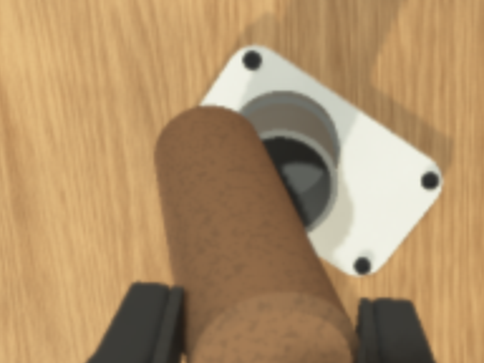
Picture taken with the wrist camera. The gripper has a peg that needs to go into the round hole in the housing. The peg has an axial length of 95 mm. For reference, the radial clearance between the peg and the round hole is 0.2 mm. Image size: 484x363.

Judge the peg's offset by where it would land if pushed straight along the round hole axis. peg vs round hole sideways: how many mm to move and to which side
20.6 mm, right
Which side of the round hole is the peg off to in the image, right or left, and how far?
Left, 20.6 mm
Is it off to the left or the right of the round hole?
left
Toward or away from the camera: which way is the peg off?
Toward the camera
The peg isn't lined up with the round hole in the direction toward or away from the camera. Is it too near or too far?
Too near
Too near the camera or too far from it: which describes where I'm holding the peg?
Too near the camera.
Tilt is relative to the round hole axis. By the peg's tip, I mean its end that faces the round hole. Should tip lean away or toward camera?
away
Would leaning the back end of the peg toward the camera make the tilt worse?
No
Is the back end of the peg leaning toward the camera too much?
No
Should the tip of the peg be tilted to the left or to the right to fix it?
The tip should be tilted to the right.
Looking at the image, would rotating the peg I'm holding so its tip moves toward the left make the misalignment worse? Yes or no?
Yes
